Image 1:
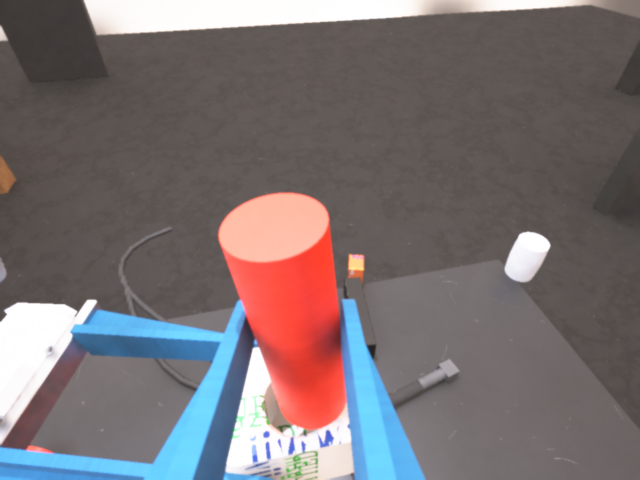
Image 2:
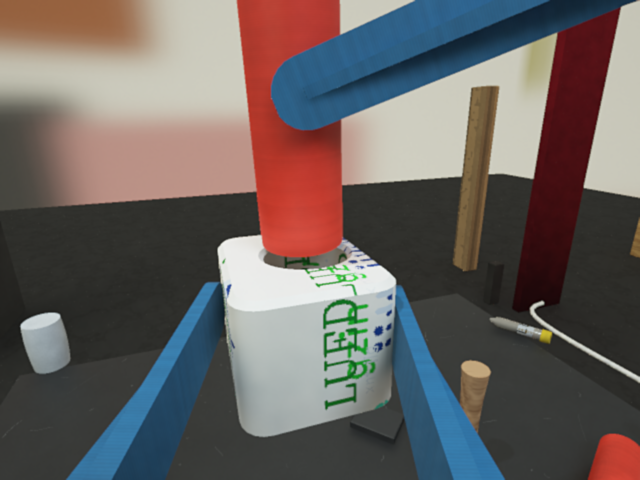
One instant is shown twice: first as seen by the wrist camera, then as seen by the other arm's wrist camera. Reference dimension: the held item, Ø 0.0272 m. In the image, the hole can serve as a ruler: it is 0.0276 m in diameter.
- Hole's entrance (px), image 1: (297, 398)
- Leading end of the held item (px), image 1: (313, 393)
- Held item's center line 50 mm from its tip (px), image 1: (294, 312)
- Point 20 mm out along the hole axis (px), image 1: (296, 372)
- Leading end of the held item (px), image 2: (302, 239)
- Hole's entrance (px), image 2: (305, 252)
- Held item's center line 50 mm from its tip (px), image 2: (293, 79)
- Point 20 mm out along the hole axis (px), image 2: (303, 191)
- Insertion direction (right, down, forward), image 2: [0.02, 0.95, 0.30]
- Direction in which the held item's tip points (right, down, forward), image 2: [0.03, 0.91, 0.41]
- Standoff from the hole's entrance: 3 mm
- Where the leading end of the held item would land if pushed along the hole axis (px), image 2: (302, 246)
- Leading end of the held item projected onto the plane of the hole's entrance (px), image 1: (313, 396)

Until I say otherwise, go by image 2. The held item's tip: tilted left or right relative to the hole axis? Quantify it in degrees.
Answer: Right, 1 degree

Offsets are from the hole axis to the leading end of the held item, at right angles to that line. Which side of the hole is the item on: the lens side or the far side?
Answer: the far side

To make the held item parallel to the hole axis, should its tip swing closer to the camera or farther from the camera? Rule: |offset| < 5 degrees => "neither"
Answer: Closer

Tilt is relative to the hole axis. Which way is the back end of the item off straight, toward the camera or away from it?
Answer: Toward the camera, by 7°.

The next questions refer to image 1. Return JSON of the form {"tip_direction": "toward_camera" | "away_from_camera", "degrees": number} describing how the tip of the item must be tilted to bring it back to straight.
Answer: {"tip_direction": "away_from_camera", "degrees": 2}
